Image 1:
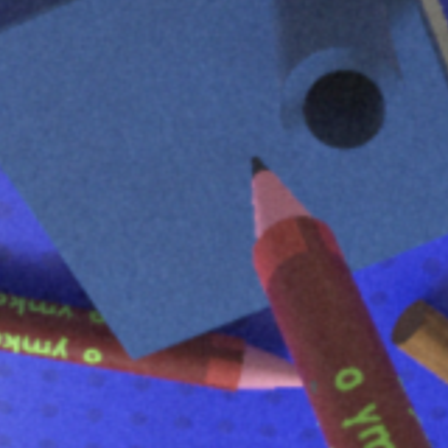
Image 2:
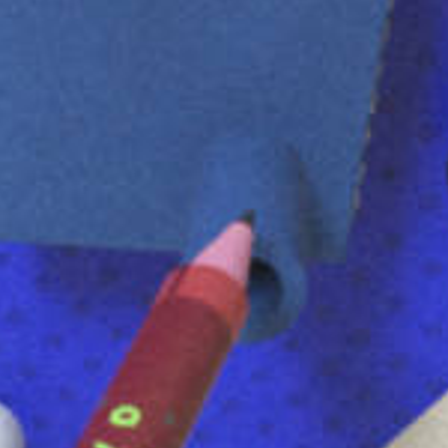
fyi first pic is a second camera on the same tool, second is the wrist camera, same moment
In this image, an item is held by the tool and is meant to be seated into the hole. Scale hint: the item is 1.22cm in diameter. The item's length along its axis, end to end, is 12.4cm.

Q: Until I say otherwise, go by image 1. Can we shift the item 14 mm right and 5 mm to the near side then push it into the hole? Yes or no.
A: No. Tilt the item's tail end 12° left and 11° to the near side, pivoting on its leading end. Then make that move, and guide it straight in.
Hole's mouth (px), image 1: x=344, y=110
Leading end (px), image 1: x=254, y=159
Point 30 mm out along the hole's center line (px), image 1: x=361, y=208
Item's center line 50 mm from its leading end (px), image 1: x=355, y=390
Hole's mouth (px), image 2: x=241, y=291
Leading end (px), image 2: x=250, y=212
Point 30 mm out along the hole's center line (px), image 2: x=234, y=402
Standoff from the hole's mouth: 3 mm
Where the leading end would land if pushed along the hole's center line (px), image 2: x=251, y=202
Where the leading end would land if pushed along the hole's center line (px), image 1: x=254, y=149

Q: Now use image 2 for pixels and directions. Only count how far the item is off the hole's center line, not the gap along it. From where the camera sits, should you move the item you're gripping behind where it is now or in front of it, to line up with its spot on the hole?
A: Behind
